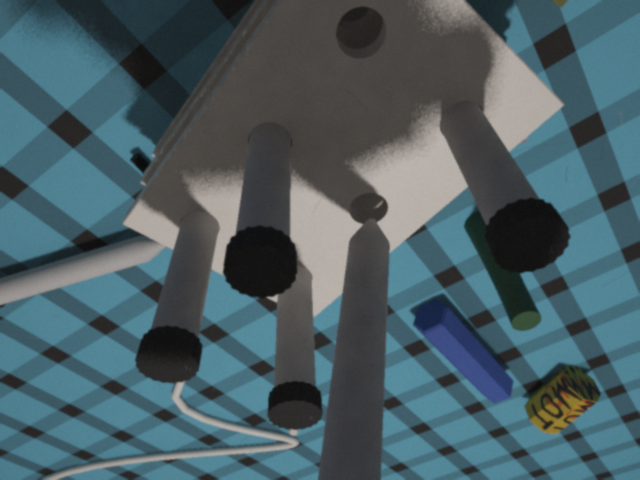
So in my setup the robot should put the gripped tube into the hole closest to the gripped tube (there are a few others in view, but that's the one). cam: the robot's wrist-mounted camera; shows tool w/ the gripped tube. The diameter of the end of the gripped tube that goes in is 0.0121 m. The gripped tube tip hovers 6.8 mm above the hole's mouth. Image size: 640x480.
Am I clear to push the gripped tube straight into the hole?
Not yet. Swing the gripped tube's rear end 10° right, pivoting on its tip. Then push it straight in.
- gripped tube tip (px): (371, 222)
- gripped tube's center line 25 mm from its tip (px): (366, 280)
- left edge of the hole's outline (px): (349, 212)
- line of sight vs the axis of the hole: 37°
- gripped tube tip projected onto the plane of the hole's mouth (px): (368, 209)
